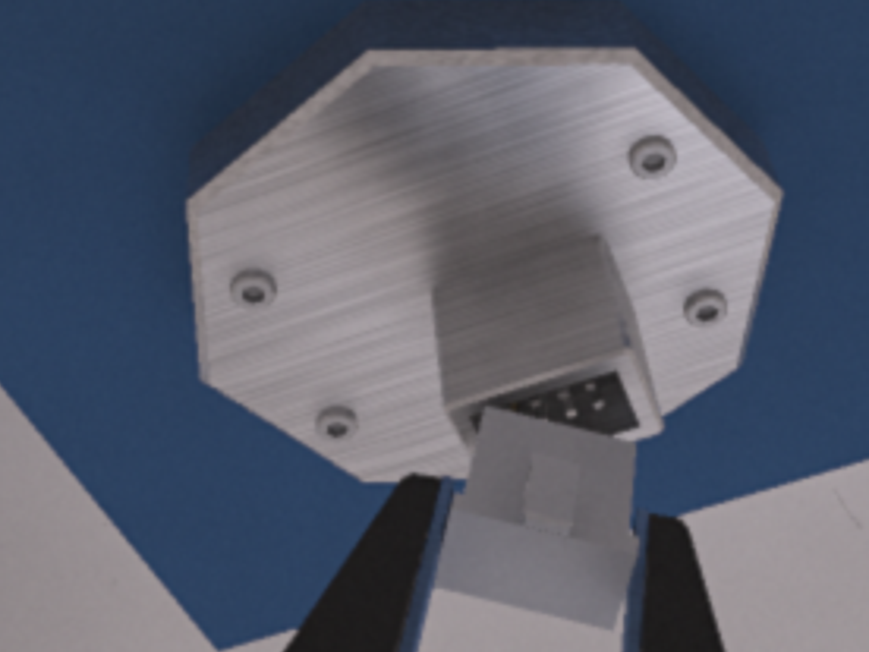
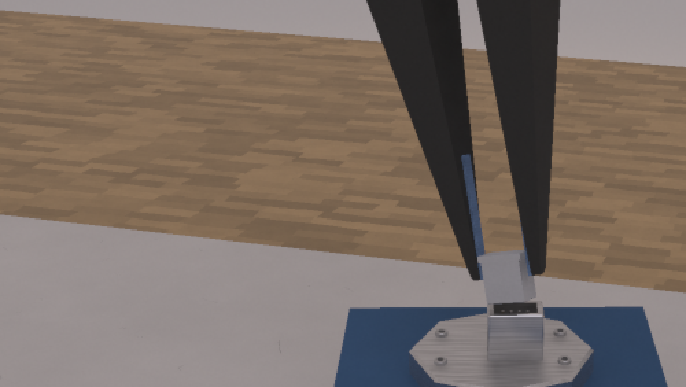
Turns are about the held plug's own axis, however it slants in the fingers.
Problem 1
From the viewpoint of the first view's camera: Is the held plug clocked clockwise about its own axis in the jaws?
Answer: yes

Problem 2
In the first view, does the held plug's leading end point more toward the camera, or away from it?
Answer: away

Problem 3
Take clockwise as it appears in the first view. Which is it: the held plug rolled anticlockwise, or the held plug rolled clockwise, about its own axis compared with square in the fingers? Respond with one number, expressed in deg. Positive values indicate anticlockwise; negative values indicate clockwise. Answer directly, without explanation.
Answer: -5.1

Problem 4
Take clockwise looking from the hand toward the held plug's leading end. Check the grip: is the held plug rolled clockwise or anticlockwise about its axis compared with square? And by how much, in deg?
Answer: clockwise, 5.1 deg
